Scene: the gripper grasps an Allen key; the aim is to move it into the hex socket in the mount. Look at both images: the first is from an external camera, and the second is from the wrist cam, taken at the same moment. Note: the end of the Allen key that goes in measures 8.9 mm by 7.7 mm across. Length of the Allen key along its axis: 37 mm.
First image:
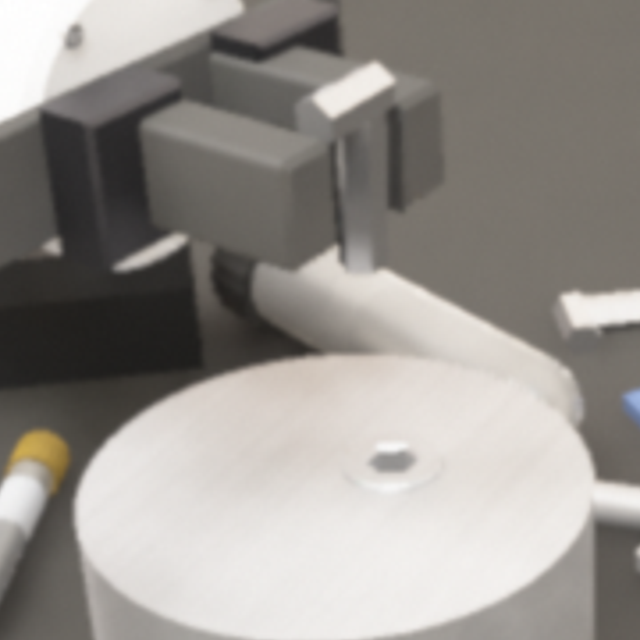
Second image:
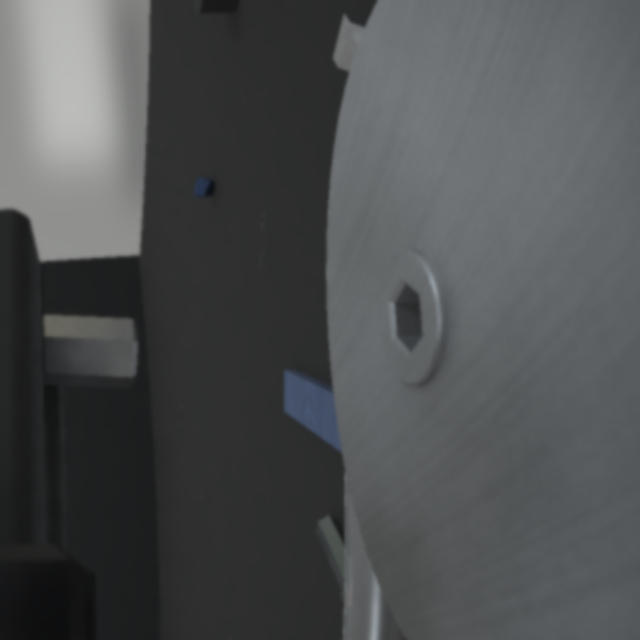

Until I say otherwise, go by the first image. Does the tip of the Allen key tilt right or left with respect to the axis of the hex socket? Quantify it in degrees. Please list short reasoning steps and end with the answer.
Tip at (363, 265)
30 mm back along its center line: (360, 112)
If it were straight, that would be at (352, 105)
The difference has a component of 6.8 px right
At about 6.0 px/mm, that's 6.8 / 6.0 = 1.1 mm
Its rear end leans asin(1.1 / 30) = 2° that way, so its tip points left
Final answer: Left, 2°
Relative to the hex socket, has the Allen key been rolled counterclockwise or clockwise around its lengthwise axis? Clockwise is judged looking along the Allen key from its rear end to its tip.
Clockwise
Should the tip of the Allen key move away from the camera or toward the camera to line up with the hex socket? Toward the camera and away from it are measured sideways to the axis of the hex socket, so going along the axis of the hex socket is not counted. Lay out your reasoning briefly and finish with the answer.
The first image: tip at (363, 265), hex socket at (392, 458)
The second image: tip at (135, 354), hex socket at (405, 317)
Let g be the gap along the axis, d the offset away from the first image's camera, and s the offset to the right in the first image
s ≈ -2.9 mm
In the first image it looks 34.1 mm out along the axis: 0.84 g + 0.54 d = 34.1
In the second image it looks 3.1 mm across the axis (down is positive): 0.91 d - 0.42 s = 3.1
Solving: g = 39.3 mm, d = 2.1 mm
Final answer: Toward
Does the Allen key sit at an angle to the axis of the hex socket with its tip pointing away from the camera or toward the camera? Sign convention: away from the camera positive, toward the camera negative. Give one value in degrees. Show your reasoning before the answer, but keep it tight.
Tip at (363, 265)
30 mm back along its center line: (360, 112)
If it were straight, that would be at (352, 105)
The difference has a component of 6.7 px toward the camera
At about 2.32 px/mm, that's 6.7 / 2.32 = 2.9 mm
Its rear end leans asin(2.9 / 30) = 6° that way, so its tip points away from the camera
Final answer: +6
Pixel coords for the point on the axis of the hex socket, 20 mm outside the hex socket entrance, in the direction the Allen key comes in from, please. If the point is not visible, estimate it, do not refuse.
(386, 364)
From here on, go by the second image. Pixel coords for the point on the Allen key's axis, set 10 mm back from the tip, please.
(56, 350)
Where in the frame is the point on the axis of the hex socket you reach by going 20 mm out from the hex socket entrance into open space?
(274, 323)
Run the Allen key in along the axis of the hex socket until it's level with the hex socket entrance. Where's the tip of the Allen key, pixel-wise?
(411, 340)
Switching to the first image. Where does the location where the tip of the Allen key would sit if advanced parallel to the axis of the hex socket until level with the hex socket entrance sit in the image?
(376, 453)
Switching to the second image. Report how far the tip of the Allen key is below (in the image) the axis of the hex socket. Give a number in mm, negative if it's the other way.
+3.1
